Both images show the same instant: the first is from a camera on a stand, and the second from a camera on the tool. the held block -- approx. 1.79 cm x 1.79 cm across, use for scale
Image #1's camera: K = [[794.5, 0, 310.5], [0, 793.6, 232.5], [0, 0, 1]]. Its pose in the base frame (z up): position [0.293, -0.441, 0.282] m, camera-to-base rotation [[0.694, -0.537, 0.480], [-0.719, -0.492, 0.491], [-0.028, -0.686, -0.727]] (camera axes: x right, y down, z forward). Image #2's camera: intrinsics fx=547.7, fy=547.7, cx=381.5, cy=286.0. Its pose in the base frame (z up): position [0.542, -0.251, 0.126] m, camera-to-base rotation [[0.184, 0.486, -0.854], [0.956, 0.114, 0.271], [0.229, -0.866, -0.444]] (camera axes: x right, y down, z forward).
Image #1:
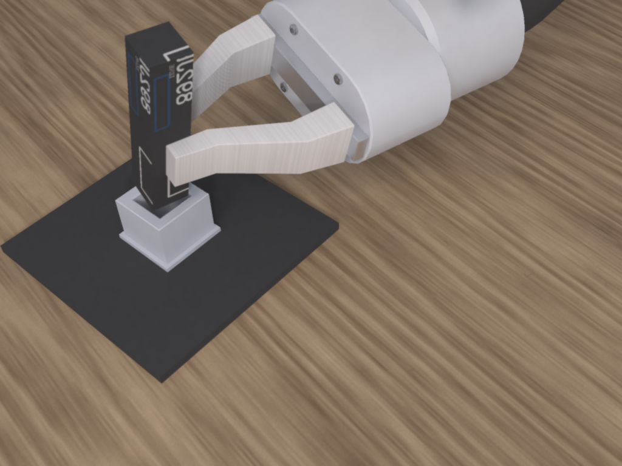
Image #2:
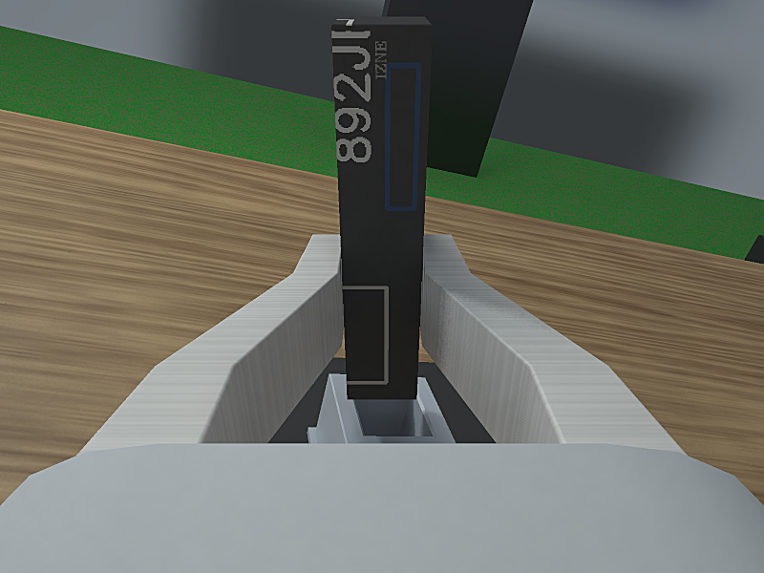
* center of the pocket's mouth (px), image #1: (161, 196)
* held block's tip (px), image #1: (160, 189)
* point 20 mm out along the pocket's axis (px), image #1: (154, 164)
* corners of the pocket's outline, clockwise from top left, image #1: (132, 198), (163, 176), (191, 194), (160, 217)
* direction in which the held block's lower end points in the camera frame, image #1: [-0.15, 0.56, 0.82]
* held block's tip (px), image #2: (382, 377)
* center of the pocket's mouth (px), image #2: (391, 409)
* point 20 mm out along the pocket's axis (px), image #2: (409, 350)
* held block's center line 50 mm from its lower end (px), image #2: (382, 203)
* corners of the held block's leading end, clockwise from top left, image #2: (350, 357), (413, 357), (416, 400), (347, 400)
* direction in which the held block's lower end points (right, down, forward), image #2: [0.00, 0.87, 0.50]
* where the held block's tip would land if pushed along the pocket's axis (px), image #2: (374, 403)
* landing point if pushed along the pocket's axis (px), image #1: (164, 203)
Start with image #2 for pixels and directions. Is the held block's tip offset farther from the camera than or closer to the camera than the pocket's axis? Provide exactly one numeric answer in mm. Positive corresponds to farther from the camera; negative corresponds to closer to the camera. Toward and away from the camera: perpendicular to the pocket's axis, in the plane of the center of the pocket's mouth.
+0.4
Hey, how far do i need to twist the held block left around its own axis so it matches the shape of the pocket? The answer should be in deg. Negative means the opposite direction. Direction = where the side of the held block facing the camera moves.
-13
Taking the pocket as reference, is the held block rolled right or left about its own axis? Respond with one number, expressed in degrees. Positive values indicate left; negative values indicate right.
+13
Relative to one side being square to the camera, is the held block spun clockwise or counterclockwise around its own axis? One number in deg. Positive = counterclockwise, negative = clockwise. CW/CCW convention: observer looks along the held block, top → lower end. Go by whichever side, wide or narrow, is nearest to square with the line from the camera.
0
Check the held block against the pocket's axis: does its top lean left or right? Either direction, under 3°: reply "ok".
left
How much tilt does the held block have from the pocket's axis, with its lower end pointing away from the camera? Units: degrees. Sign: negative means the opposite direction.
+6
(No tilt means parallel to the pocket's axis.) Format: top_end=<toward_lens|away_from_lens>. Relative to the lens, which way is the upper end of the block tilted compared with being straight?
top_end=toward_lens
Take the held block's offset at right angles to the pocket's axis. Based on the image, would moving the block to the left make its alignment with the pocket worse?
Yes
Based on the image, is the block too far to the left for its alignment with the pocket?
Yes
